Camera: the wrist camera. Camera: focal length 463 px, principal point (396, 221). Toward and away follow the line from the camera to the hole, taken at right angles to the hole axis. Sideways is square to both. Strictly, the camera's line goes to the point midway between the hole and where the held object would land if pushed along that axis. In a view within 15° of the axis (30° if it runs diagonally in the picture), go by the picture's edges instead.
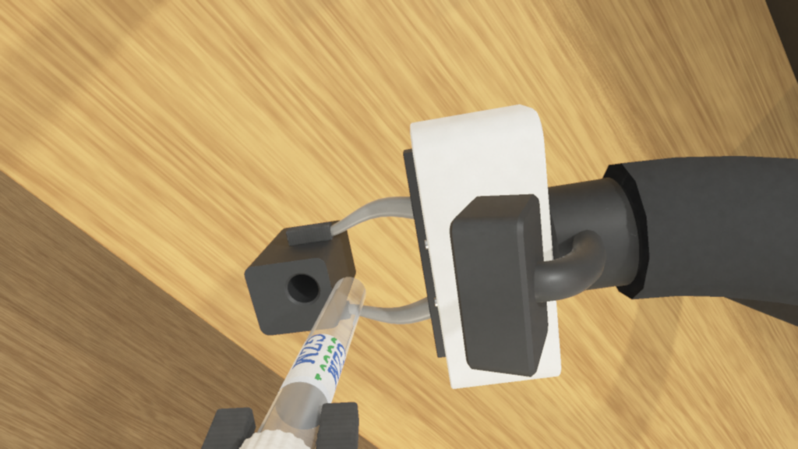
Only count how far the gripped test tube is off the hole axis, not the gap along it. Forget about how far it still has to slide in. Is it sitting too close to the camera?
Yes
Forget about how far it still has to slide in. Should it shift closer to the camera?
No
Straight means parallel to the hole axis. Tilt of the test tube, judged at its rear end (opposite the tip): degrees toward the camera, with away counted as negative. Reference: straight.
5°
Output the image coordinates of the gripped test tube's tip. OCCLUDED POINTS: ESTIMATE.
(350, 291)
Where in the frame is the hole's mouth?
(302, 289)
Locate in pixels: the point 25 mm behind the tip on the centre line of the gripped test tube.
(340, 314)
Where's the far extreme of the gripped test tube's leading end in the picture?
(344, 304)
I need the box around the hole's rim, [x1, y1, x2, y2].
[286, 275, 318, 303]
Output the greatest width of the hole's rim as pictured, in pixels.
32 px
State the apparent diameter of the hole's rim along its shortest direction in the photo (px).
28 px
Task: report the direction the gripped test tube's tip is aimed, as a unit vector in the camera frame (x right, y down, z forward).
[0.06, -0.22, 0.97]
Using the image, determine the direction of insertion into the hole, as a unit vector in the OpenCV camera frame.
[0.06, -0.32, 0.95]
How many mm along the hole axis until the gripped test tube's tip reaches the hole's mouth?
29.6 mm
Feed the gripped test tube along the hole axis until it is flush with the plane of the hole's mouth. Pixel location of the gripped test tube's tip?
(359, 265)
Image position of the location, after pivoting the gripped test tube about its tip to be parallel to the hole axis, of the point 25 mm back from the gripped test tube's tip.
(340, 320)
